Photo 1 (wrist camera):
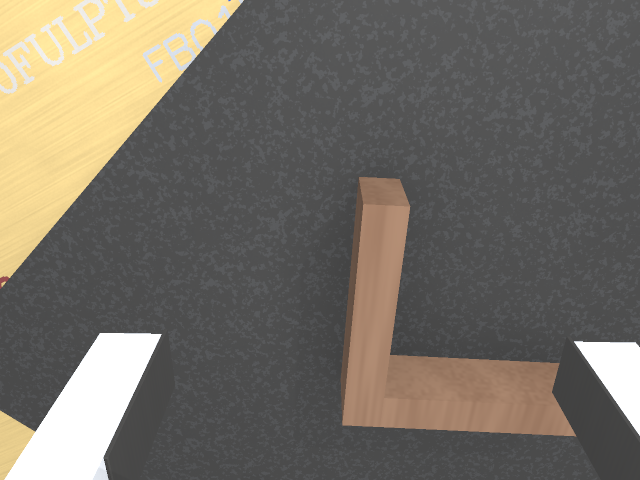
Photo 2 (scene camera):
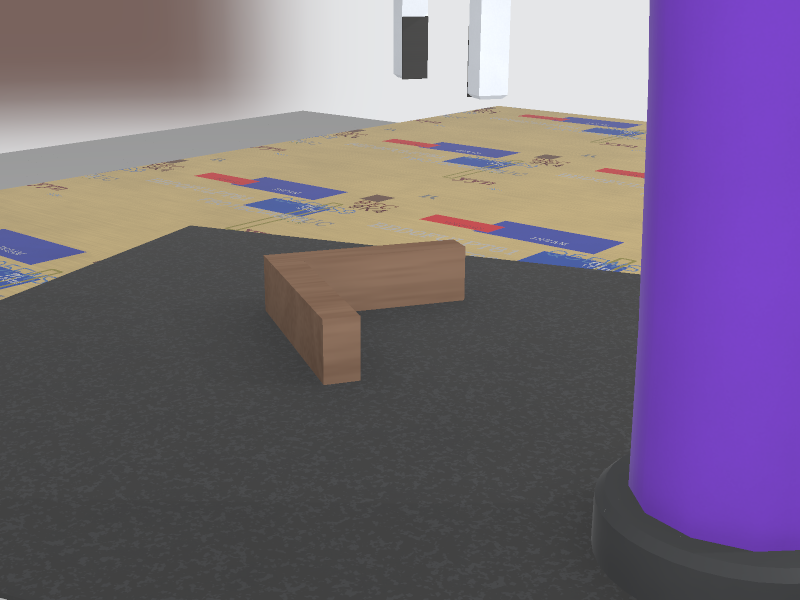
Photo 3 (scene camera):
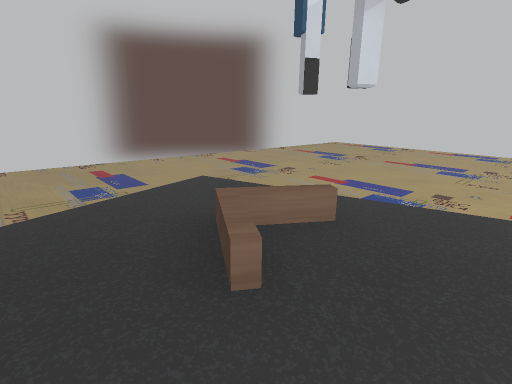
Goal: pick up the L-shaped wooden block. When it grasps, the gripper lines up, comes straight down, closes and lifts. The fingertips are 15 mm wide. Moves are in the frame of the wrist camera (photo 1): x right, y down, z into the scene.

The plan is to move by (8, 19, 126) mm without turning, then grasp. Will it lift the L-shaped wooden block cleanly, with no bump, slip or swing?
Yes
